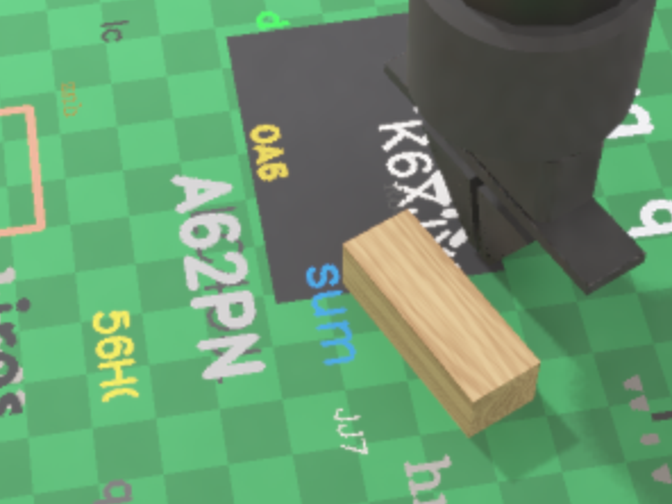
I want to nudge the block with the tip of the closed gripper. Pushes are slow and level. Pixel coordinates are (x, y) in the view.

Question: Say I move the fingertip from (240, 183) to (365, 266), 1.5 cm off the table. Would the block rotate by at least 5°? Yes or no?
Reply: No

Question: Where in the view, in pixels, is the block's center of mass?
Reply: (437, 321)

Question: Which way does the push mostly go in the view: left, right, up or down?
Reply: right
